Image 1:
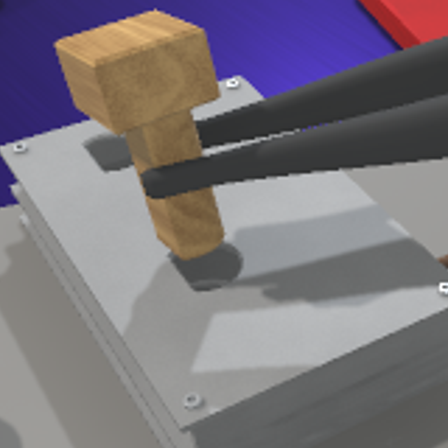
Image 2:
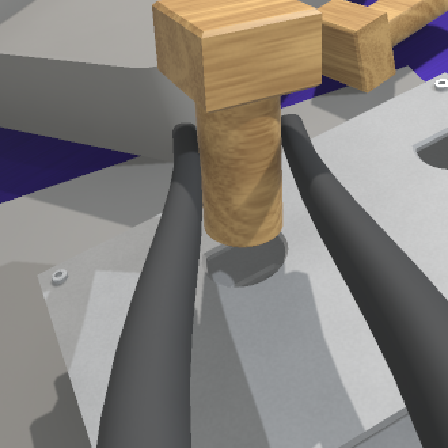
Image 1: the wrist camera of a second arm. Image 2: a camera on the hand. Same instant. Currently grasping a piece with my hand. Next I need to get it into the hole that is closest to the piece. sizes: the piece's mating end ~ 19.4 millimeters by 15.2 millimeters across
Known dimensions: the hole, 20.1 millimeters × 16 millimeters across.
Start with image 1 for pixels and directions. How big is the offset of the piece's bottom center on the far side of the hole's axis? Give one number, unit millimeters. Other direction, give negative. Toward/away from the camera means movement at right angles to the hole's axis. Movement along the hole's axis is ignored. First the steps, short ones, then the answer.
Image 1: bottom at (189, 243), hole at (203, 264)
Image 2: bottom at (243, 225), hole at (244, 253)
Let g be the gap along the axis, d the offset away from image 1's camera, and s the offset to the right in image 1
s ≈ -2.6 mm
In image 1 it looks 6.0 mm out along the axis: 0.77 g + 0.64 d = 6.0
In image 2 it looks 1.8 mm across the axis (right is positive): 0.99 d - 0.1 s = 1.8
Solving: g = 6.5 mm, d = 1.6 mm
Answer: 1.6
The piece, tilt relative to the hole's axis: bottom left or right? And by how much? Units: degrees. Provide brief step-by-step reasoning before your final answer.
Bottom at (189, 243)
50 mm back along its center line: (134, 60)
If it were straight, that would be at (161, 73)
The difference has a component of 25.6 px left
At about 4.4 px/mm, that's 25.6 / 4.4 = 5.8 mm
Its top leans asin(5.8 / 50) = 7° that way, so its bottom points right
Answer: Right, 7°
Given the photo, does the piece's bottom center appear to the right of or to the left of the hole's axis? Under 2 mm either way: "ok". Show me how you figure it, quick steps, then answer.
Bottom at (189, 243), hole at (203, 264)
Gap along the axis ≈ 6.5 mm
Pushed straight in, it lands at (192, 262)
Its miss has a component of 9.9 px left
Scale that way ≈ 3.78 px/mm
Offset = 9.9 / 3.78 = 2.6 mm
Answer: Left
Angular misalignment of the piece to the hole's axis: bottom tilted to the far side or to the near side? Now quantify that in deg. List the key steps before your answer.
If it were straight, the piece would be seen about 52° from end-on
It's seen about 64° from end-on
Its top leans 64 - 52 = 12° to the far side, so its bottom points to the near side
Answer: Near side, 12°
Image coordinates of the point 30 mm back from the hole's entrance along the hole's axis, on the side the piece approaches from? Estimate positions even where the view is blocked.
(188, 172)
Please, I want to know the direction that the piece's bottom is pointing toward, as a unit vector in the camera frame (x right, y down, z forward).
[0.14, 0.82, 0.55]
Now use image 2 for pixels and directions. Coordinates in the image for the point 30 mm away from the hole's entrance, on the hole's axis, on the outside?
(213, 158)
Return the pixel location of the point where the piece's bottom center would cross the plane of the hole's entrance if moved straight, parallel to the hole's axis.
(249, 244)
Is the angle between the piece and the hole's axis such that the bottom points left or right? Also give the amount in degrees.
Left, 12°
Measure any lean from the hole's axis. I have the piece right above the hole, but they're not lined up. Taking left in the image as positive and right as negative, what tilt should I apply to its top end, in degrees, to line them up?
12°
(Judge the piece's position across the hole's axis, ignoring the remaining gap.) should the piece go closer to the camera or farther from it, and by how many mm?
closer to the camera, 2.5 mm
